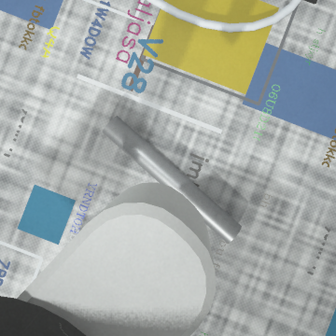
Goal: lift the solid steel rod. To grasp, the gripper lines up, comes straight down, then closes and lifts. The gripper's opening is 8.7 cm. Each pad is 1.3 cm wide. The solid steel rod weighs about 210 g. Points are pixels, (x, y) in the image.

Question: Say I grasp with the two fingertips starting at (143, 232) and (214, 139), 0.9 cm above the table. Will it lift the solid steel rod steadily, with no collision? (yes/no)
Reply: yes
